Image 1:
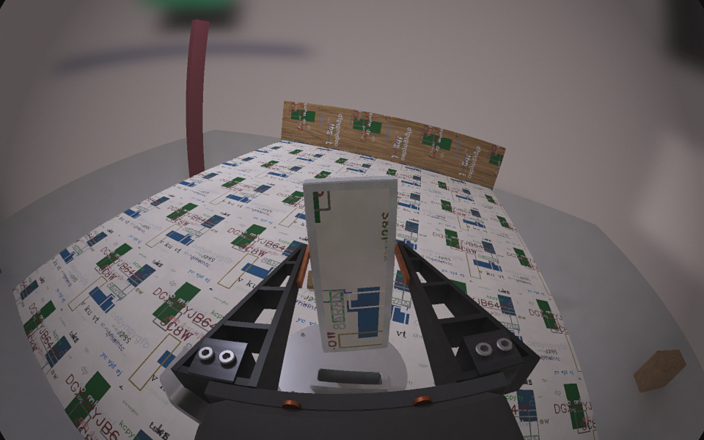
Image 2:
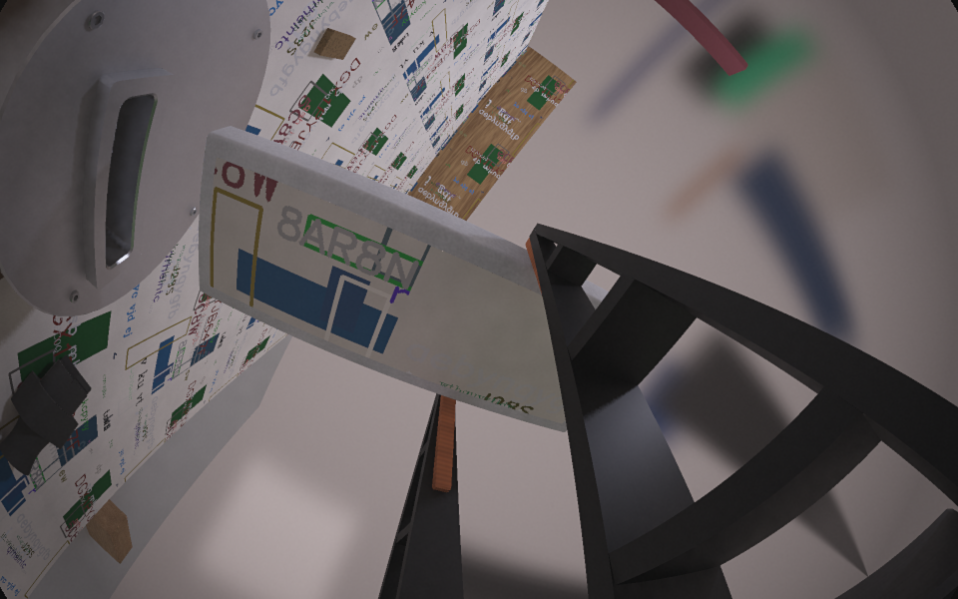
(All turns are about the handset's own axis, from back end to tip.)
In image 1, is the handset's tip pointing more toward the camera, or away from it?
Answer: away

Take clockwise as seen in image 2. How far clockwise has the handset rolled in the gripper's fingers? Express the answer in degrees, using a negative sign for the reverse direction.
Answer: -4

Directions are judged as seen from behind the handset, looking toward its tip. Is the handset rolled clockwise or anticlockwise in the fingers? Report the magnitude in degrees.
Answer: anticlockwise, 4 deg
